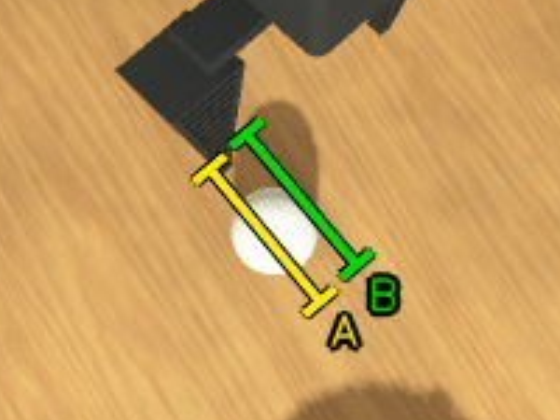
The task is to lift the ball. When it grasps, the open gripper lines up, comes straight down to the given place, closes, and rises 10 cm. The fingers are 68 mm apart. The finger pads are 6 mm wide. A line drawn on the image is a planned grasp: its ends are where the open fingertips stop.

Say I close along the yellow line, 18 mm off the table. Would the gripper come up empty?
No
